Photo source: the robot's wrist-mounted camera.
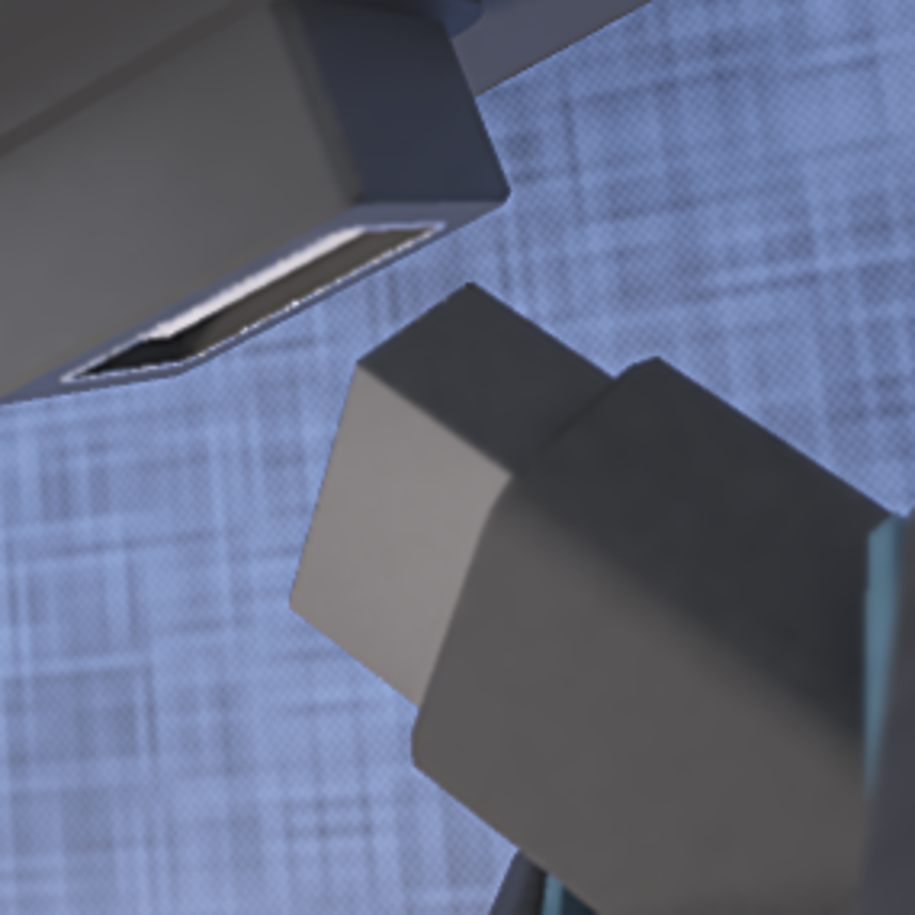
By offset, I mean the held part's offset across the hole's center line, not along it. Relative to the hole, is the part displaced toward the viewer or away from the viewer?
Toward the viewer
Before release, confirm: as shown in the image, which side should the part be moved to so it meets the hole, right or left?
Left
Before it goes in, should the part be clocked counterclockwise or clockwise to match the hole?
clockwise
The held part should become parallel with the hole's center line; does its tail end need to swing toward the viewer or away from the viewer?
Away
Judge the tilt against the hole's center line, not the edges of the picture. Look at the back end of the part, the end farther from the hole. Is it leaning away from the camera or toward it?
Toward it
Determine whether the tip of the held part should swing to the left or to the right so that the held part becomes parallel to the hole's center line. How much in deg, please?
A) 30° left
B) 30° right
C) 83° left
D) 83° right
B
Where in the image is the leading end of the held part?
(376, 441)
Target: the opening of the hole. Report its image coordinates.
(259, 299)
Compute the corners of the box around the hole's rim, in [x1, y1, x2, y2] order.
[64, 224, 442, 379]
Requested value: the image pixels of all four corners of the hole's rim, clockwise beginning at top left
(64, 379), (342, 229), (442, 224), (186, 360)
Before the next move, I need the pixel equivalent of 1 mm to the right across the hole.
23.9
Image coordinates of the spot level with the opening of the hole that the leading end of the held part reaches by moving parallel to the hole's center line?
(313, 268)
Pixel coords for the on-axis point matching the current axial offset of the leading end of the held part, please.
(319, 471)
